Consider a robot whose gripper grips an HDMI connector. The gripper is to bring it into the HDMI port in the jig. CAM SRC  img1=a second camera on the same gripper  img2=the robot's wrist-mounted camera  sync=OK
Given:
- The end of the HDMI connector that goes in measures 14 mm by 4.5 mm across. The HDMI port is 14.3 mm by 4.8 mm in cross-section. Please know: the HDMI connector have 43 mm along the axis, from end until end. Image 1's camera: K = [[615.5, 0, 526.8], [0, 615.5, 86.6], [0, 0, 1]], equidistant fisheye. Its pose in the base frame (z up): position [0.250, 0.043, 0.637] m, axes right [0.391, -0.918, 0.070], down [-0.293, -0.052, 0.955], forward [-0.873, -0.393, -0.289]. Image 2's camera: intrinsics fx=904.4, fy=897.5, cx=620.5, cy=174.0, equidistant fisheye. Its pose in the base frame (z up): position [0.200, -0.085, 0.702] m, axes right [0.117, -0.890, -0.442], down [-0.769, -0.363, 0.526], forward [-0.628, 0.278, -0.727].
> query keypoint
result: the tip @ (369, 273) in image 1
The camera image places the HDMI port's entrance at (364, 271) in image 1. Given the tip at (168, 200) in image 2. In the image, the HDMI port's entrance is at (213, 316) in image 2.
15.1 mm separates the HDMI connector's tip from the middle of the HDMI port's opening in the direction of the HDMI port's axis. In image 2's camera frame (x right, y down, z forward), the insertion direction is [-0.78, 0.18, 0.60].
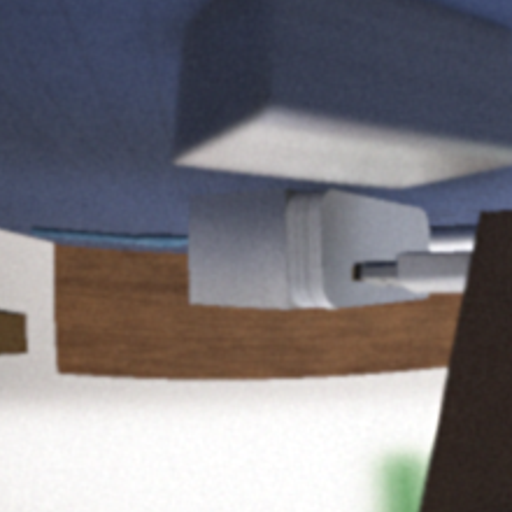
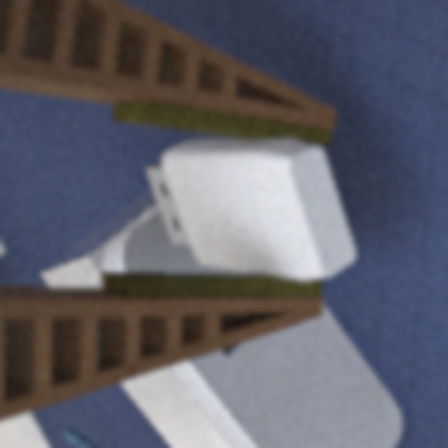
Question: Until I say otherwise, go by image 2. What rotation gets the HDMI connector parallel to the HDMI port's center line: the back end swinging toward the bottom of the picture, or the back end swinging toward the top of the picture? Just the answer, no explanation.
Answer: Up

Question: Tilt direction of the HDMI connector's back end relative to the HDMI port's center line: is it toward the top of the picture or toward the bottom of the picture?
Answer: Down

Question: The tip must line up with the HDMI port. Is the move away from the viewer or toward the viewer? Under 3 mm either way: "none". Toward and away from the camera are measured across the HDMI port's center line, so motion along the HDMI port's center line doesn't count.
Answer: Away

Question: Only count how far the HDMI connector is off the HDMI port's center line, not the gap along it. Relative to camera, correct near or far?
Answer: Far

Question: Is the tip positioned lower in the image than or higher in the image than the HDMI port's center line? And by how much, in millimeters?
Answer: Higher, 22.1 mm

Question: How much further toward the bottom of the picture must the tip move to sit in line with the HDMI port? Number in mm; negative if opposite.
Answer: 22.1

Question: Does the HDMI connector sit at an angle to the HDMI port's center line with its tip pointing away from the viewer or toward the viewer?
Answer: Toward
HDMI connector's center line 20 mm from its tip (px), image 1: (451, 272)
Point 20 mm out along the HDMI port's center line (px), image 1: (428, 269)
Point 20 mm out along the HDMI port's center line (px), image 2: (262, 309)
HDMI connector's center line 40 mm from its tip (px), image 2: (310, 211)
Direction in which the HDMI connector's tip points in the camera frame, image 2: [-0.85, -0.01, 0.53]
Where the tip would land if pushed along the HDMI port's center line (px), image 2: (137, 213)
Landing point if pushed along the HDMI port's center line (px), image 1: (317, 274)

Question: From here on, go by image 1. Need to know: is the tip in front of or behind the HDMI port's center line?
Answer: In front

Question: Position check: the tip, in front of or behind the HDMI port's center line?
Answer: In front
